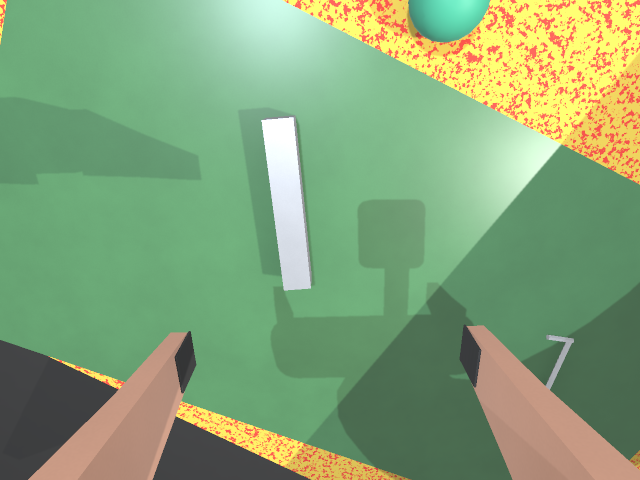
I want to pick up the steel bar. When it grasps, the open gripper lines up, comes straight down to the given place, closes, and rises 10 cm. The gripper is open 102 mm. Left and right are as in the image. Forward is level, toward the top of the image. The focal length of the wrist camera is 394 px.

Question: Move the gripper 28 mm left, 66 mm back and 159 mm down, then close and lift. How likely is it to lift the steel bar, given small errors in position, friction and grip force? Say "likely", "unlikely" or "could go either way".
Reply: unlikely

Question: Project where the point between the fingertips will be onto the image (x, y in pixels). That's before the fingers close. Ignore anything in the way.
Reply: (289, 294)
